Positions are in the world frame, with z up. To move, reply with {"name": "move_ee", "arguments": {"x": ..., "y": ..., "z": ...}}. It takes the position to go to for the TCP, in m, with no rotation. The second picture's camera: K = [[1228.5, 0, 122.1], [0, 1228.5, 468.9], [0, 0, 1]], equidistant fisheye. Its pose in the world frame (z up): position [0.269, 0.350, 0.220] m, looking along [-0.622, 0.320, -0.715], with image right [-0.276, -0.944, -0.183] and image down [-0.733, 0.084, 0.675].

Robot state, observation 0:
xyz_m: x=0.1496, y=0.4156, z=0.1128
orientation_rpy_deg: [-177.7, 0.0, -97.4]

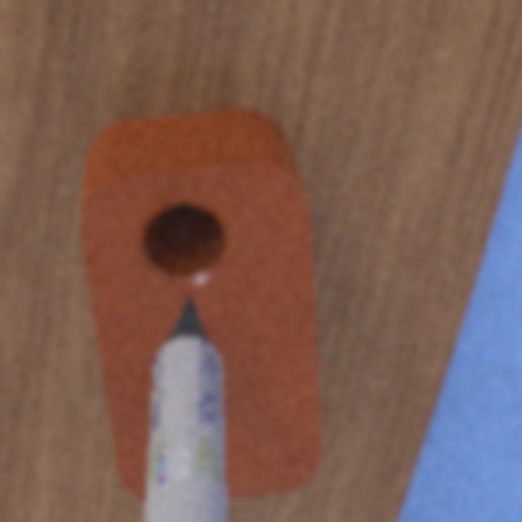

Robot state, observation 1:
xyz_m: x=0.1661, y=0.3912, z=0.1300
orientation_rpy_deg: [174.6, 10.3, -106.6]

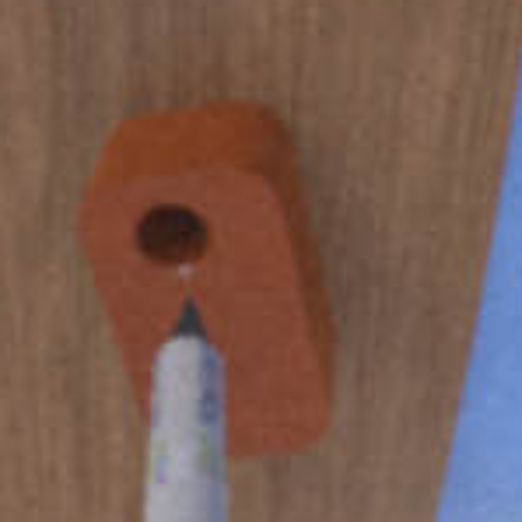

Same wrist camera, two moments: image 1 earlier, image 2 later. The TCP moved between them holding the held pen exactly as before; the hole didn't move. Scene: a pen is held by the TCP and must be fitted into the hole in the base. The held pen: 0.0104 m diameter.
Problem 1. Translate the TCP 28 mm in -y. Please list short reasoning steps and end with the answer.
Now at x=0.1661, y=0.3912, z=0.1300
Move by x=0.0000, y=-0.0280, z=0.0000
x: 0.1661 + 0.0000 = 0.1661
y: 0.3912 - 0.0280 = 0.3632
z: 0.1300 + 0.0000 = 0.1300
Answer: {"name": "move_ee", "arguments": {"x": 0.1661, "y": 0.3632, "z": 0.1300}}
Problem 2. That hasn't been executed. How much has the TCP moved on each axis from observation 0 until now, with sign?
x=0.0165, y=-0.0244, z=0.0172
